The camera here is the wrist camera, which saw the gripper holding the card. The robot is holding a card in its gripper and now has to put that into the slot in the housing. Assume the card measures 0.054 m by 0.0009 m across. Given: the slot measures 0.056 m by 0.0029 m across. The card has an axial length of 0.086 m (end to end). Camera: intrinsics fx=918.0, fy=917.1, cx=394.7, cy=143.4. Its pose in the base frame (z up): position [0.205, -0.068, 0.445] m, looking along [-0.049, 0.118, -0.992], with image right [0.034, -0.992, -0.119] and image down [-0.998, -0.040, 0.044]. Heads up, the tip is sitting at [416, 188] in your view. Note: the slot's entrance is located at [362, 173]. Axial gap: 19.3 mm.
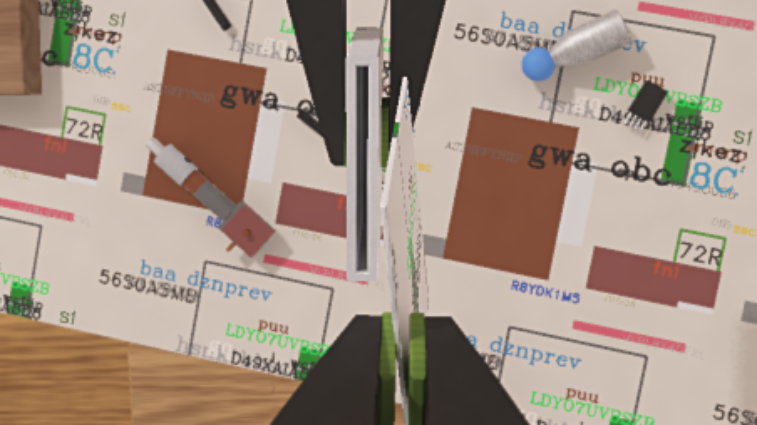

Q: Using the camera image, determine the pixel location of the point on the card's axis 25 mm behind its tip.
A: [413, 227]

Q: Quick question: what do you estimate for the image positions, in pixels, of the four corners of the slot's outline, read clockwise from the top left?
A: [356, 66], [368, 66], [367, 272], [356, 272]

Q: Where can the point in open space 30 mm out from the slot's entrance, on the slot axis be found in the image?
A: [355, 216]

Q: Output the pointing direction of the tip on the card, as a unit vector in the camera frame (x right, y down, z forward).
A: [0.05, -0.28, 0.96]

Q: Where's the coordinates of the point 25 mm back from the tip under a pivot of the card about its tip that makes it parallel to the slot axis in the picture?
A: [416, 230]

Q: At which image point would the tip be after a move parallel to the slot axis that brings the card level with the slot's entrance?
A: [415, 162]

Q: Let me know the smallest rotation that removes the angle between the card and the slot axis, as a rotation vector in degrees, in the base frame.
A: [2, -1, 0]

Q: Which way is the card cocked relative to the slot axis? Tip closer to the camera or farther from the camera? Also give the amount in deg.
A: 1° farther

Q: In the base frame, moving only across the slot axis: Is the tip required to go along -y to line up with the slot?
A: No

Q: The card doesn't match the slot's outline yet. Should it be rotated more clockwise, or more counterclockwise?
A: It should be rotated more clockwise.

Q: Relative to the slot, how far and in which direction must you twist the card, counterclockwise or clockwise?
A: Twist it 6° clockwise.

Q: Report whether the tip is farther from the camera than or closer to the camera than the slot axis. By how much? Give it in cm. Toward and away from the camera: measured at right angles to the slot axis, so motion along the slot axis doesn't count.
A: 0.4 cm closer

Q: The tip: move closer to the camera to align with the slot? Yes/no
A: No

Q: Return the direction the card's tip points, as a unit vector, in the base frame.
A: [0.23, 0.08, -0.97]

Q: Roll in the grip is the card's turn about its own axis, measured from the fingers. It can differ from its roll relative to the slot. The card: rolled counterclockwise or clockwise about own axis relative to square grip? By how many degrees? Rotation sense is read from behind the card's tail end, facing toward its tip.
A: 6° counterclockwise

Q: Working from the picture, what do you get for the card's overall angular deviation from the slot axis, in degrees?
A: 2
